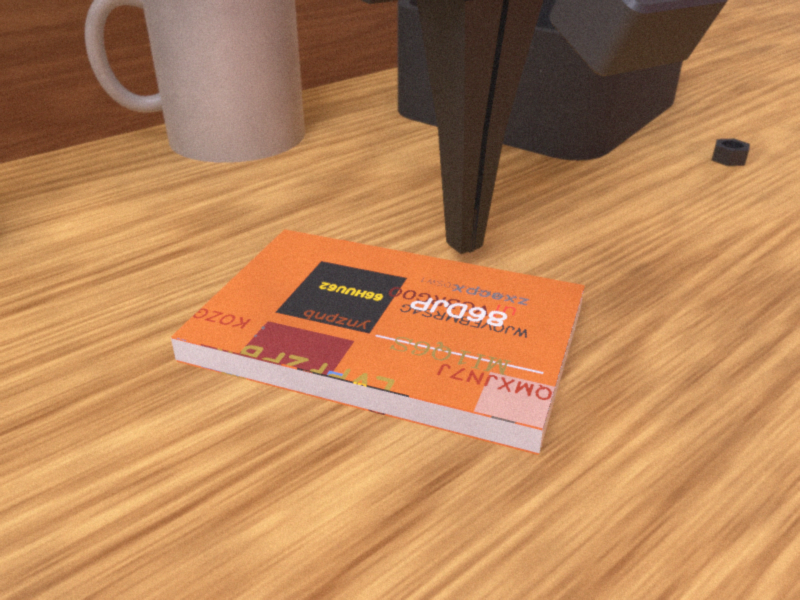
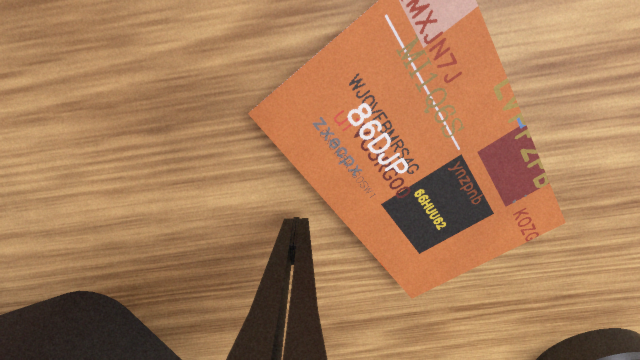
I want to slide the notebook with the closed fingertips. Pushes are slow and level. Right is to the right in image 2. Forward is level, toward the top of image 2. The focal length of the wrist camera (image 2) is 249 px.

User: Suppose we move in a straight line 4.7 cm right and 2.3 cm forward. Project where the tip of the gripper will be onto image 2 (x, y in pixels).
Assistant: (389, 186)

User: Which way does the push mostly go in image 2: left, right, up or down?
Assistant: right

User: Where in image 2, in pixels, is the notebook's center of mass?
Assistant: (420, 169)

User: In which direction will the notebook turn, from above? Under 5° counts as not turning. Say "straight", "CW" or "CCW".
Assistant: straight

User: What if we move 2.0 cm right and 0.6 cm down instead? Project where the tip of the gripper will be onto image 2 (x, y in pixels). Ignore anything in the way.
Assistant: (333, 218)

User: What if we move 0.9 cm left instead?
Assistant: (280, 225)

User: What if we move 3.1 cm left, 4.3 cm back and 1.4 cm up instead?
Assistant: (242, 303)
